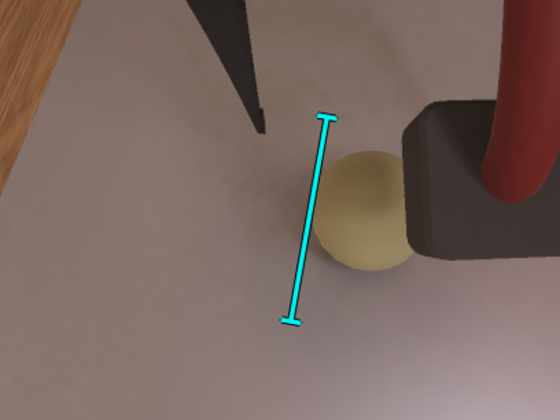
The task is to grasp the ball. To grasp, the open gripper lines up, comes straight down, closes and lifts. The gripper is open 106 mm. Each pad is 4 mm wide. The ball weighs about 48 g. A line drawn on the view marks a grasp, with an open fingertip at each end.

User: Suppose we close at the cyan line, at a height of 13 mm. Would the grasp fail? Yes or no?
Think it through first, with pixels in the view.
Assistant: Open fingertips: [290, 321] and [326, 116]
Way in: clear.
The fingers overlap it by 21 mm from their tips.
They only catch its edge, so the first finger pushes it aside.
Answer: Yes
